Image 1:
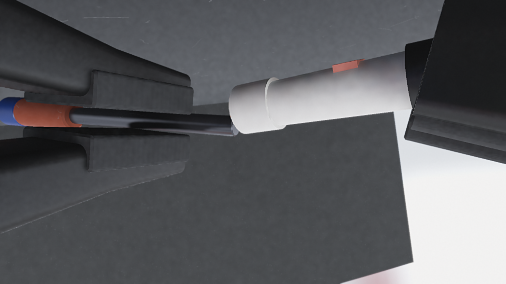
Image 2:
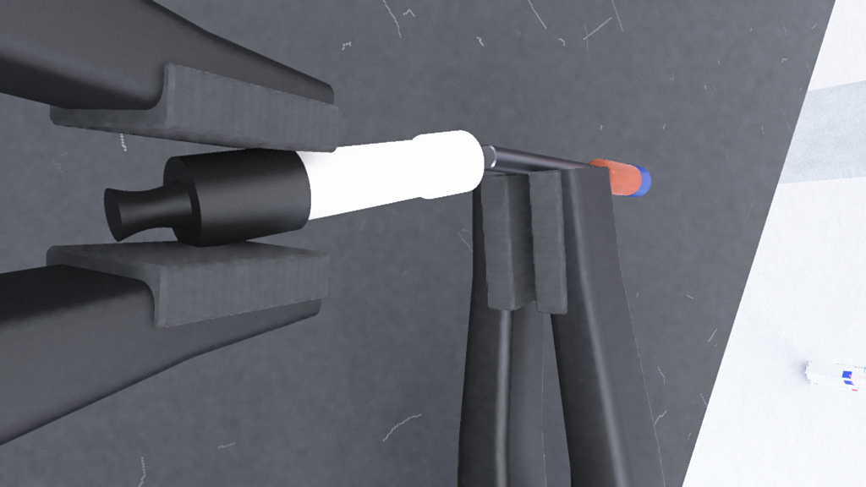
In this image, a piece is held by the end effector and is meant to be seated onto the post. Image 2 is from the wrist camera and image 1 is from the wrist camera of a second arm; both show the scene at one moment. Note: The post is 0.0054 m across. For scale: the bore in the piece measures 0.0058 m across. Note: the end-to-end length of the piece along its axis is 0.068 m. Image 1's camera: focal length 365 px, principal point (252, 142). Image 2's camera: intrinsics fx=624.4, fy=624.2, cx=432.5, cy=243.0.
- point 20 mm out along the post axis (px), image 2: (423, 147)
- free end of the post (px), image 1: (236, 126)
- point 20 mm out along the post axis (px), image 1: (311, 131)
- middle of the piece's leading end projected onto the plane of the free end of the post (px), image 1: (236, 109)
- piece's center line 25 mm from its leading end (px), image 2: (365, 176)
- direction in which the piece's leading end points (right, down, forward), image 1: [-0.85, 0.10, 0.52]
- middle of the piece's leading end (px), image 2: (462, 161)
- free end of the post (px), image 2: (484, 157)
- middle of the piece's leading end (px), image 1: (242, 109)

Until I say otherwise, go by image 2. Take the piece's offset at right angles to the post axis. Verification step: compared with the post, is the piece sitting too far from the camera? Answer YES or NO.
YES

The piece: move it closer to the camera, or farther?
Closer
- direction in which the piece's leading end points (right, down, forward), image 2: [0.74, -0.19, 0.64]

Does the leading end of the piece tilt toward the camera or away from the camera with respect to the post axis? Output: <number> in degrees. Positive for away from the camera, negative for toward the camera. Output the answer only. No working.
-8

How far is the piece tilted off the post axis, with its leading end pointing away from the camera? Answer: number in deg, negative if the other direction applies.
-8

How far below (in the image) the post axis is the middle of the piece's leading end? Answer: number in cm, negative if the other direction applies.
0.1

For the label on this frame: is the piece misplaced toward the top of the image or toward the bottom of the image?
Bottom
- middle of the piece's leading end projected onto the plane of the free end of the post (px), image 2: (467, 162)
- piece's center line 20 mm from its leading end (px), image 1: (314, 96)
